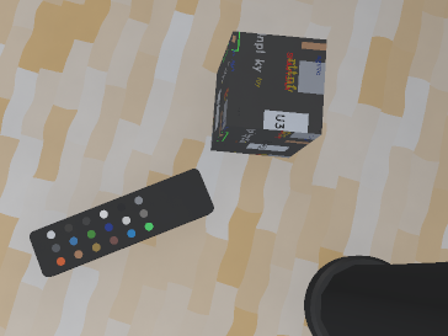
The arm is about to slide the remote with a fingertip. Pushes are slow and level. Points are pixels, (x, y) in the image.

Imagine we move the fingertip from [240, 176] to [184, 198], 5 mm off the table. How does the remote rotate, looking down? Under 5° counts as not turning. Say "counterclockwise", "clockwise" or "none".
none
